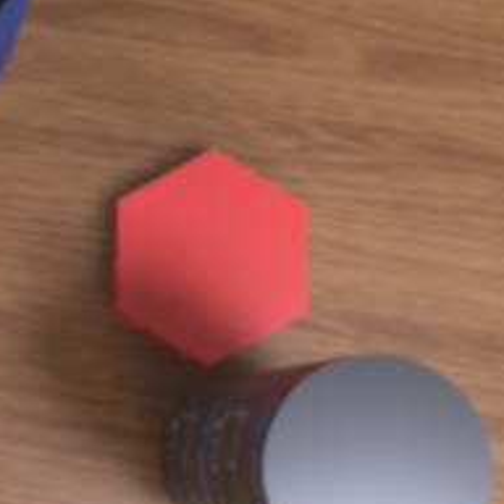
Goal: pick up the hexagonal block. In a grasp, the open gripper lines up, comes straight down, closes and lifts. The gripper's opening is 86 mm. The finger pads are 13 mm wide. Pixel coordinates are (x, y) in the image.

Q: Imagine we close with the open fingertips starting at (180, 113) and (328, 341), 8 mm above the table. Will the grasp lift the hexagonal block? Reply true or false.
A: true
